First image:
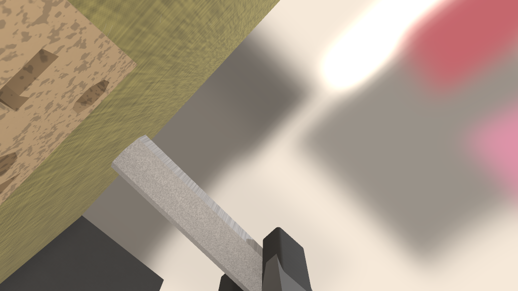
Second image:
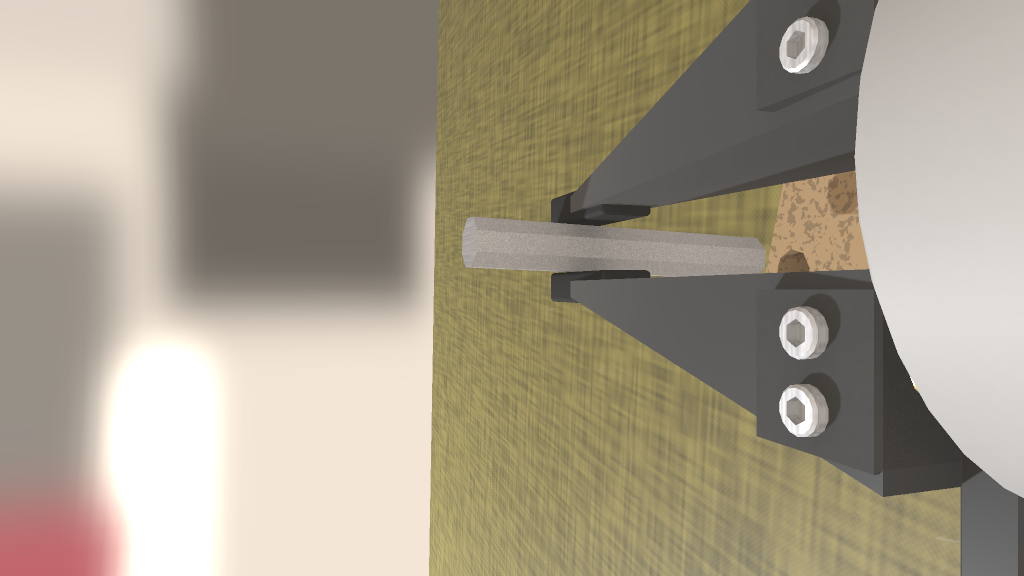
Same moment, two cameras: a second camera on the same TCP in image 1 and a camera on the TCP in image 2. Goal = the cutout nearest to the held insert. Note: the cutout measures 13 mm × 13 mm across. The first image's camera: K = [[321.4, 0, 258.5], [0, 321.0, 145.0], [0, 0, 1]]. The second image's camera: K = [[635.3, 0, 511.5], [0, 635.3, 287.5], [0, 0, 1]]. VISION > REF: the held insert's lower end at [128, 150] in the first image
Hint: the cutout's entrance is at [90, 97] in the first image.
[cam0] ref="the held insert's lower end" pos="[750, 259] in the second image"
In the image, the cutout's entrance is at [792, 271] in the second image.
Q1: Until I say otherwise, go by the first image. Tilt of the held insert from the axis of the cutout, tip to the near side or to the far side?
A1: far side
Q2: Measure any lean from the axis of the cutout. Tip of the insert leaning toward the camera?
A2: No
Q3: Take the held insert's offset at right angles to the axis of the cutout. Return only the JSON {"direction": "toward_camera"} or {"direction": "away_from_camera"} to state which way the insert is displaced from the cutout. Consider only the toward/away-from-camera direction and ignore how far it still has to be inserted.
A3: {"direction": "toward_camera"}
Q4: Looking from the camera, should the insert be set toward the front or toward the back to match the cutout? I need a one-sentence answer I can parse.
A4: It should be set toward the back.
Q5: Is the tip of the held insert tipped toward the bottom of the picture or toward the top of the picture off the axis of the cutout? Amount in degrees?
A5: 3.0° up
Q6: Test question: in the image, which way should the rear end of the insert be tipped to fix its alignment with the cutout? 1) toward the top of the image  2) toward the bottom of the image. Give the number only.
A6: 1
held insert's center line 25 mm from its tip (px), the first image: [190, 209]
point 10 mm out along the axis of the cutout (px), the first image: [118, 121]
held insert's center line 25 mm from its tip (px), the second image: [678, 254]
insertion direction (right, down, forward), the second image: [0.95, 0.00, 0.31]
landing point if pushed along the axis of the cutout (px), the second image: [799, 260]
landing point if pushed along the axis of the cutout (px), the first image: [77, 107]
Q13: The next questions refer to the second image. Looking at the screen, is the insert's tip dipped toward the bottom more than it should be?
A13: Yes
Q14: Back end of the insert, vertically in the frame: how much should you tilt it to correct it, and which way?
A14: 1.9°, down
